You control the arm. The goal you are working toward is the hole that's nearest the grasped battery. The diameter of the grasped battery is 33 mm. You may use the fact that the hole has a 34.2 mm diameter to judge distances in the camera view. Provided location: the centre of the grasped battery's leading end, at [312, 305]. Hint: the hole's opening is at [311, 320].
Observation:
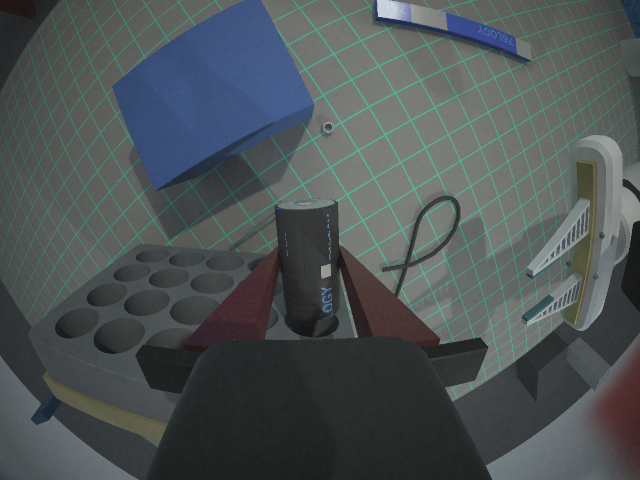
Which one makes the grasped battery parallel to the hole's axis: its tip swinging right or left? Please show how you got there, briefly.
Tip at [312, 305]
50 mm back along its center line: [307, 223]
If it were straight, that would be at [320, 224]
The difference has a component of 13.2 px left
At about 1.9 px/mm, that's 13.2 / 1.9 = 6.9 mm
Its tail end leans asin(6.9 / 50) = 8° that way, so its tip points right
=> left
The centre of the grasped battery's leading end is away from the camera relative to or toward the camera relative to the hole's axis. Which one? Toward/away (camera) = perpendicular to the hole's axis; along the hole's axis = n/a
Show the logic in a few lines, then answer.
Tip at [312, 305], hole at [311, 320]
Gap along the axis ≈ 12.2 mm
Pushed straight in, it lands at [311, 321]
Its miss has a component of 1.7 px toward the camera
Scale that way ≈ 0.94 px/mm
Offset = 1.7 / 0.94 = 1.8 mm
=> toward
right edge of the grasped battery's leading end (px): [340, 304]
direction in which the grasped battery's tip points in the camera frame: [0.05, 0.95, 0.30]
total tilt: 8°
